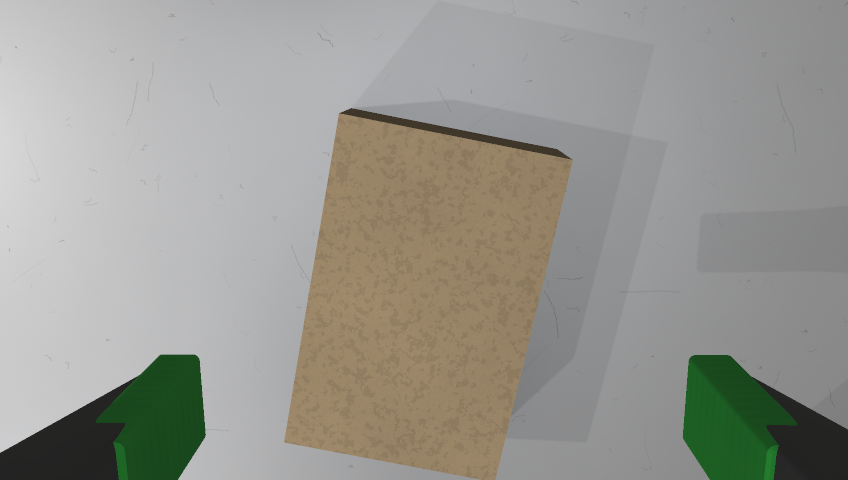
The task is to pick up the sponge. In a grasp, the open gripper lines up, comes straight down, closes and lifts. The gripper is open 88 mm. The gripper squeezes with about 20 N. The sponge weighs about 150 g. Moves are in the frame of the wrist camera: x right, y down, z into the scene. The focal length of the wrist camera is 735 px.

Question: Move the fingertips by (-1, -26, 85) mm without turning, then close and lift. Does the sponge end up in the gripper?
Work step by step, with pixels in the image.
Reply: Open fingertips: (284, 250) and (579, 249)
Their height above the table: 21 mm
Way in: clear.
The fingers overlap it by 8 mm from their tips.
Width at the pads: 70 mm
Once gripped, the pads press on it about 10° from head-on.
Weight: about 150 g
Center of mass: (422, 293), 16 mm horizontally from the middle of where it's gripped
The pads can hold that.
Answer: Yes.

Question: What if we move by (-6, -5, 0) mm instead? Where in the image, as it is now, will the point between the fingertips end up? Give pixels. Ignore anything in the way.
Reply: (407, 370)

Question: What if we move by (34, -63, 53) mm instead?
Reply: (572, 104)
